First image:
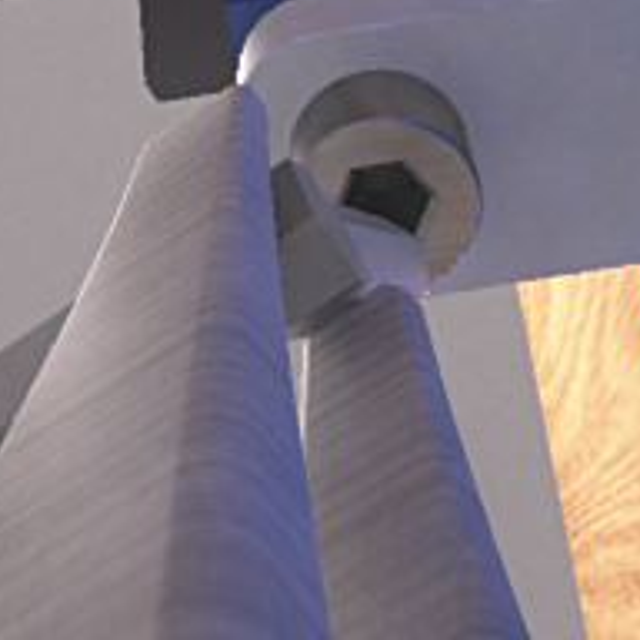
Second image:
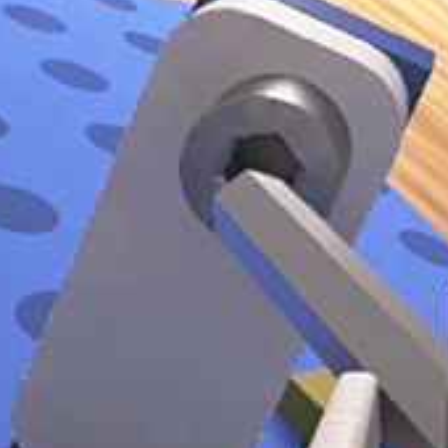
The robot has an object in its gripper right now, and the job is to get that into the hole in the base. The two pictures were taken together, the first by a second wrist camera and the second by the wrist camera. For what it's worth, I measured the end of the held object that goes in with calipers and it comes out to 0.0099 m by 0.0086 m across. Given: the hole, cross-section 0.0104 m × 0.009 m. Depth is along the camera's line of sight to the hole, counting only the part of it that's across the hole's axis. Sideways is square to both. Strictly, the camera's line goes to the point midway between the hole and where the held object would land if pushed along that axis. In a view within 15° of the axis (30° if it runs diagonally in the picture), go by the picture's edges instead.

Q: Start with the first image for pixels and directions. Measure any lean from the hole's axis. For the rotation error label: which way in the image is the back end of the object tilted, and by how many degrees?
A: Left, 8°
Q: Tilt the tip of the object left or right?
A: Left
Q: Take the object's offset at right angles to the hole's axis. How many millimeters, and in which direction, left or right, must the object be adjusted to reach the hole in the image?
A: 0.8 mm, right
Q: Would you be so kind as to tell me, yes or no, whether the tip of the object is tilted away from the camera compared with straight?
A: Yes
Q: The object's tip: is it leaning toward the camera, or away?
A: away
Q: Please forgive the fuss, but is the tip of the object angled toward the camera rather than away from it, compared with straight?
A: No
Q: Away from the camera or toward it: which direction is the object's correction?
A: Away from the camera.
